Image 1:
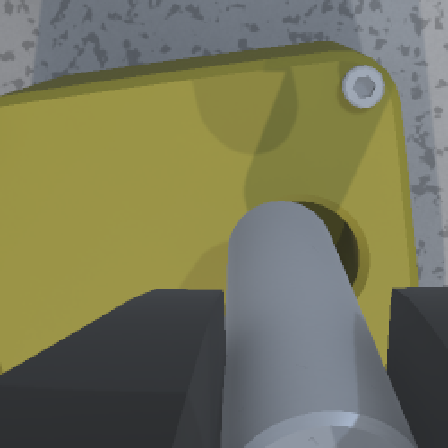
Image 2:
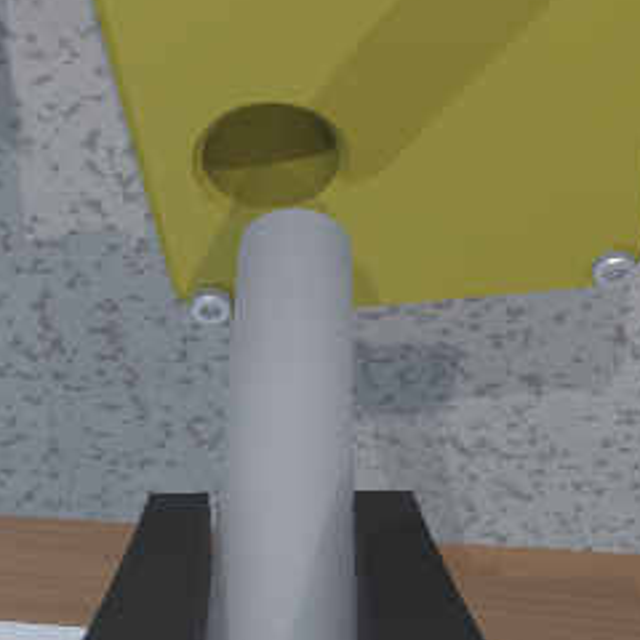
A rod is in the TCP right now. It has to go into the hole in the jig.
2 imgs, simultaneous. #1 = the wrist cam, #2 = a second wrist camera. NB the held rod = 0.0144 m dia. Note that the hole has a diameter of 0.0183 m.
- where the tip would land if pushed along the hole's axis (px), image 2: (294,192)
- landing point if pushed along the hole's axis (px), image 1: (279,231)
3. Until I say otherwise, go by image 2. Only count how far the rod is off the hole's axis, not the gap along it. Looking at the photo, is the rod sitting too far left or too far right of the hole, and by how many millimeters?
Too far right, 3.1 mm
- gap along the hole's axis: 10.2 mm
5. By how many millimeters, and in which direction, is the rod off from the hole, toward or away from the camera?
4.9 mm away from the camera
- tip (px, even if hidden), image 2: (295,245)
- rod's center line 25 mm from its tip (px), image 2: (290,400)
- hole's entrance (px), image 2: (271,165)
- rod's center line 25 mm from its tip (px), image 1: (291,314)
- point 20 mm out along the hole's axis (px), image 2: (271,274)
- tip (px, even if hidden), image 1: (280,250)
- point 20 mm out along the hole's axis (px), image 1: (304,307)
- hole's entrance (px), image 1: (300,262)
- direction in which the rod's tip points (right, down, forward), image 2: [0.03, -0.68, 0.73]
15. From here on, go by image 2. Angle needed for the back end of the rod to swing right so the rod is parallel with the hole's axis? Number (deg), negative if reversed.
+2
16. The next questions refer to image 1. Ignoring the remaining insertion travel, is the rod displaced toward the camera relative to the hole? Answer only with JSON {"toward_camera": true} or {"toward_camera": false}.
{"toward_camera": true}
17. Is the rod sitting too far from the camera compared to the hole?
No
